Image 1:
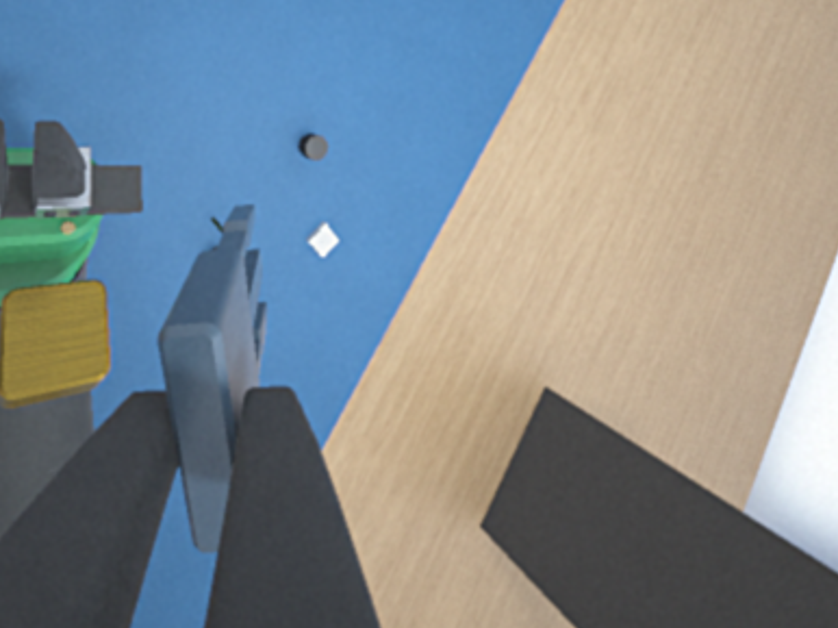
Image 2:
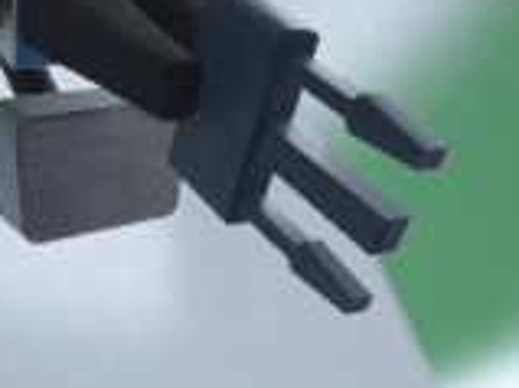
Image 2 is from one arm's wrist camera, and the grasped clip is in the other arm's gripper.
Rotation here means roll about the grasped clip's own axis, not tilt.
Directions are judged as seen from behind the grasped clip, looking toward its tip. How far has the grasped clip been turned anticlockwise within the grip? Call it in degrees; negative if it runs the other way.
4

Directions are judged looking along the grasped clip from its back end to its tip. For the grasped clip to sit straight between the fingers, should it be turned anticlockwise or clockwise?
clockwise
